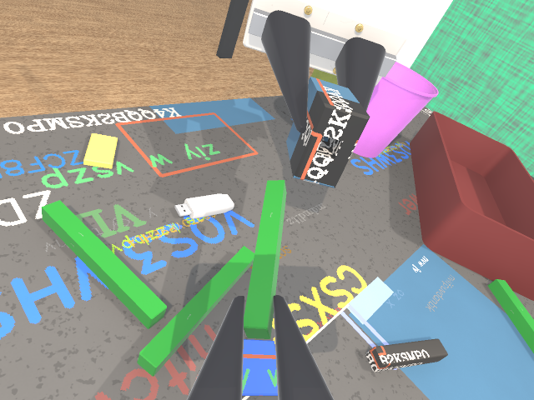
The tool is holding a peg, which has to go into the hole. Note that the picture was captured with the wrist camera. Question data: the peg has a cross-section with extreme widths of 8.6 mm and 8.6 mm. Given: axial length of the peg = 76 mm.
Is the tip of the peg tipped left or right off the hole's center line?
right
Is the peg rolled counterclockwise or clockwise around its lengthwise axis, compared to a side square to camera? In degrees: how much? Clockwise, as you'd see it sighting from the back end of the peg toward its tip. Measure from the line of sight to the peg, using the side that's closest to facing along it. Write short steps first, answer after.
Across its tip, its midline runs from (269, 186) to (284, 185)
Square to the camera, that would run from (269, 185) to (284, 187)
So it's rolled about 13° counterclockwise
So: counterclockwise, 13°
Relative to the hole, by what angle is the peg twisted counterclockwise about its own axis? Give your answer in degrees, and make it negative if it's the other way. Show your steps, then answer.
Across its tip, its midline runs from (269, 186) to (284, 185)
Matched to the hole, that would run from (269, 184) to (284, 188)
So it's rolled about 25° counterclockwise
So: 25
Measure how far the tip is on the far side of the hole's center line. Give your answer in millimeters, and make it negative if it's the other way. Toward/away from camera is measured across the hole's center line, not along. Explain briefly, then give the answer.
Tip at (277, 186), hole at (329, 147)
Gap along the axis ≈ 3.2 mm
Pushed straight in, it lands at (276, 182)
Its miss has a component of 21.0 px away from the camera
Scale that way ≈ 1.78 px/mm
Offset = 21.0 / 1.78 = 11.8 mm
So: 11.8
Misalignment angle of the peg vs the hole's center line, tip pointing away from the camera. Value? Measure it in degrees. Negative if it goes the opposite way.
-8
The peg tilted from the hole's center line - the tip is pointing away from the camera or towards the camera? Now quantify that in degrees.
towards, 8°
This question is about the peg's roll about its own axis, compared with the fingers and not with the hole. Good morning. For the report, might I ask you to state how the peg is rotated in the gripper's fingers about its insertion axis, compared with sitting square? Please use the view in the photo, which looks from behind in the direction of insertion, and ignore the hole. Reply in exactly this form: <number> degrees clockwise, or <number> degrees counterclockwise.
9 degrees counterclockwise
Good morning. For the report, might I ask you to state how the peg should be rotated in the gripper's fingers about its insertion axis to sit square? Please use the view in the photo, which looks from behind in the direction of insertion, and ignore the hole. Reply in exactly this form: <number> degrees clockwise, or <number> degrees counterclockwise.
9 degrees clockwise
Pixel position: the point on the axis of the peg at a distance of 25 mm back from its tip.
(271, 223)
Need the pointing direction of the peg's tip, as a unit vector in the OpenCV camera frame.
[0.12, -0.70, 0.70]
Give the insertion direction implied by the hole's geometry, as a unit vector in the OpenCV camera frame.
[-0.02, -0.57, 0.82]
